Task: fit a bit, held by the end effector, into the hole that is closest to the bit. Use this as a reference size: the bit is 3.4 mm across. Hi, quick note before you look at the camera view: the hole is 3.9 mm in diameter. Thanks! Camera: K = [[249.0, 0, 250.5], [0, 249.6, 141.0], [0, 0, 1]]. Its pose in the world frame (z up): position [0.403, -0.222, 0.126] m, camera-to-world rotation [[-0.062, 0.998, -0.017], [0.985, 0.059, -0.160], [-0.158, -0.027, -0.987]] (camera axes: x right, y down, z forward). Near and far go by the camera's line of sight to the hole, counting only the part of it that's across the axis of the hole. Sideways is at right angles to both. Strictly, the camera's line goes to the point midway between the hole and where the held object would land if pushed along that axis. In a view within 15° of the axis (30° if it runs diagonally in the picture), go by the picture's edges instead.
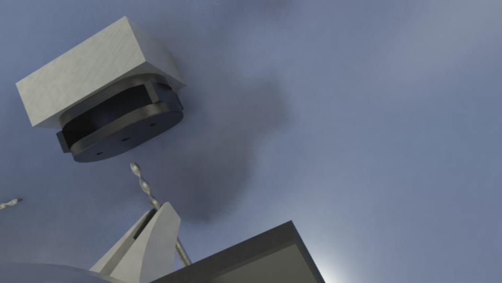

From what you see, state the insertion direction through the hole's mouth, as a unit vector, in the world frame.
[-0.87, -0.49, 0.00]
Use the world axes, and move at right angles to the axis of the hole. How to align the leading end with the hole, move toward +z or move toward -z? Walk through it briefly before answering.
Move to the right ≈ 1.2 mm, along [-0.42, 0.73, -0.54]
Move away from the viewer ≈ 1.3 mm, along [0.27, -0.47, -0.84]
z: 1.2 × -0.54 + 1.3 × -0.84 = -1.7 mm
Answer: -z
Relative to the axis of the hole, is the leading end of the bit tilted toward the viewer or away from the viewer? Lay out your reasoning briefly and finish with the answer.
If it were straight, the bit would be seen about 79° from end-on
It's seen about 75° from end-on
Its tail end leans 79 - 75 = 4° toward the viewer, so its leading end points away from the viewer
Answer: Away
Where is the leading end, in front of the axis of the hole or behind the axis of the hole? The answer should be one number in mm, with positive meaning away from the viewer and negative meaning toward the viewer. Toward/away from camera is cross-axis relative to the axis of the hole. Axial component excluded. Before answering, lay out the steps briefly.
Leading end at (133, 163), hole at (125, 139)
Gap along the axis ≈ 11.7 mm
Pushed straight in, it lands at (122, 139)
Its miss has a component of 0.9 px toward the viewer
Scale that way ≈ 0.65 px/mm
Offset = 0.9 / 0.65 = 1.4 mm
Answer: -1.4
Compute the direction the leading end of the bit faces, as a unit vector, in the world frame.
[-0.82, -0.58, 0.00]
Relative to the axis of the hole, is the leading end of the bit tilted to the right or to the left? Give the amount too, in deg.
Left, 5°
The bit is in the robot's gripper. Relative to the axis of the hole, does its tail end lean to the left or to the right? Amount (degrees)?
Right, 5°
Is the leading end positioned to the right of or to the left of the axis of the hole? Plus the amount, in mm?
Left, 1.2 mm
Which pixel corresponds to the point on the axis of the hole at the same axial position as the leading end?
(136, 162)
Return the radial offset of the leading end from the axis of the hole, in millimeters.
1.8 mm
